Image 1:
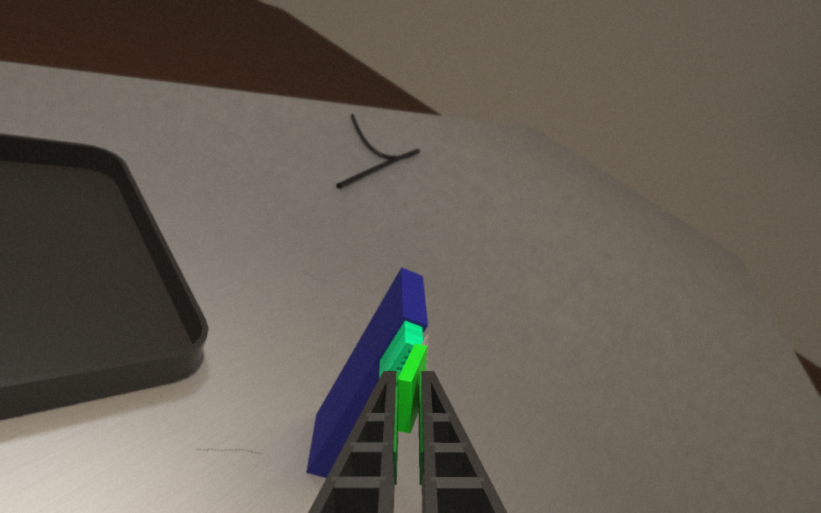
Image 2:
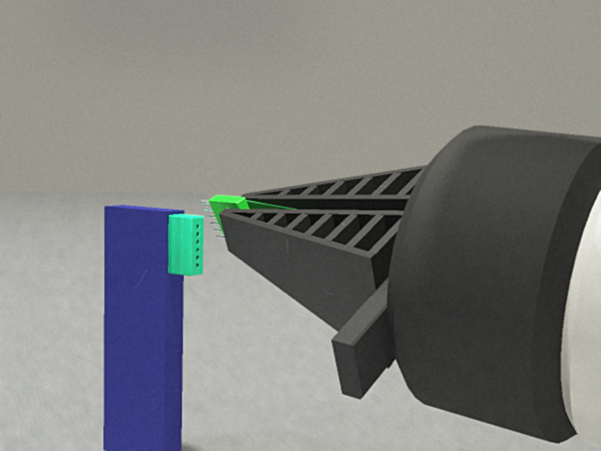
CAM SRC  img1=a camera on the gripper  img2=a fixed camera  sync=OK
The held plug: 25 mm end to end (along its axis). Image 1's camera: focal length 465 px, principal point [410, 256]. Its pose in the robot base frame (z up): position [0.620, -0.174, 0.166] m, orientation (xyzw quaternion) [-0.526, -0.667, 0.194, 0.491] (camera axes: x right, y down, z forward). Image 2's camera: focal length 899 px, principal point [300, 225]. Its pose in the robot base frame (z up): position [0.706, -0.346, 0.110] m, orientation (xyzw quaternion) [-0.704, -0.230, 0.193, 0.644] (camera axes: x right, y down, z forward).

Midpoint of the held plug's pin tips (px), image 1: [426, 354]
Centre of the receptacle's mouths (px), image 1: [401, 366]
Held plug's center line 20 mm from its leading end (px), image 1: [409, 395]
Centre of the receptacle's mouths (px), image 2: [197, 246]
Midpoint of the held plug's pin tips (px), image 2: [209, 219]
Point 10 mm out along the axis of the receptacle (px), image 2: [221, 248]
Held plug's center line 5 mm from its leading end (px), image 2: [217, 219]
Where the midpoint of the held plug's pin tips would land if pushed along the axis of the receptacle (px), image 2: [206, 218]
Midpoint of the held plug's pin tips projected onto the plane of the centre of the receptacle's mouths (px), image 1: [426, 351]

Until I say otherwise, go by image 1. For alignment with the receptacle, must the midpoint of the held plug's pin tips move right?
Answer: No

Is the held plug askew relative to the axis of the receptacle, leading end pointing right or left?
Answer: Right

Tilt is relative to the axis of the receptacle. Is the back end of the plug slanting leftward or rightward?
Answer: It slants leftward.

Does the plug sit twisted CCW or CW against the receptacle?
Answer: It sits twisted 27° CCW.

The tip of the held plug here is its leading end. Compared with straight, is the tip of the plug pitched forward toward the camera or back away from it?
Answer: The tip is pitched back away from the camera.

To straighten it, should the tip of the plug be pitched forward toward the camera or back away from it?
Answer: The tip should be pitched forward toward the camera.

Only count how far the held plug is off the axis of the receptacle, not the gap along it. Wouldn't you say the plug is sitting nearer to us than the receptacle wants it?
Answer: Yes

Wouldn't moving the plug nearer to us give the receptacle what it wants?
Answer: No
